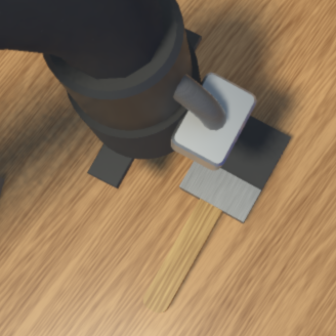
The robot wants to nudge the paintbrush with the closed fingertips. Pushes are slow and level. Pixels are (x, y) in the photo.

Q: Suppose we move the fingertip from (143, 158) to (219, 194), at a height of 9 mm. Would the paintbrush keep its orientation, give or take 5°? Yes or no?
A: Yes
